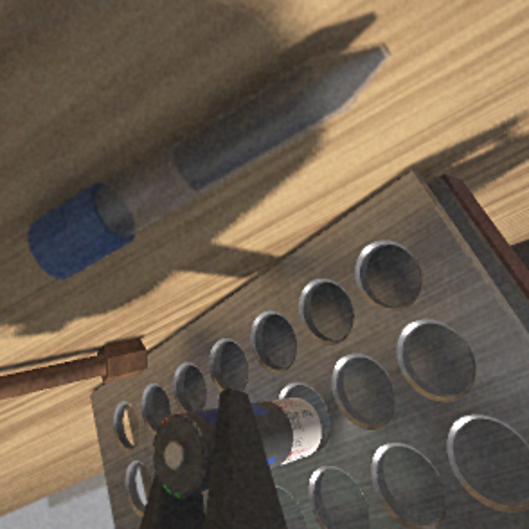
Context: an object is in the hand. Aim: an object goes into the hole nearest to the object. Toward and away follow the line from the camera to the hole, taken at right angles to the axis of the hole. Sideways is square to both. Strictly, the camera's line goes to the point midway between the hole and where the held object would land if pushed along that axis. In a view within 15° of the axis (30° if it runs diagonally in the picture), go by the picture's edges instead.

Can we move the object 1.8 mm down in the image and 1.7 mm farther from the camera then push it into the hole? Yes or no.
No. That move goes the wrong way. Swing the object's back end 3 degrees down in the image and 10 degrees farther from the camera, pivoting on its leading end. Move the object 1.8 mm up in the image and 1.7 mm farther from the camera. Then slide it straight in.
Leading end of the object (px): (298, 426)
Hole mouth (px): (302, 416)
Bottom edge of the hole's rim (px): (314, 448)
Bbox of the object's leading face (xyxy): [275, 397, 322, 456]
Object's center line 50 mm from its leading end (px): (177, 454)
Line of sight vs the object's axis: 29 degrees
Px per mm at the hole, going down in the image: 4.0
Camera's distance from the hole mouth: 15.7 cm
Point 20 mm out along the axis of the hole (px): (257, 433)
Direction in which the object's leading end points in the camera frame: [0.61, 0.29, 0.73]
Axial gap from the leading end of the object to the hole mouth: 5.4 mm
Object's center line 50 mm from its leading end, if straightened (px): (152, 482)
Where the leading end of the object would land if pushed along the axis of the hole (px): (309, 421)
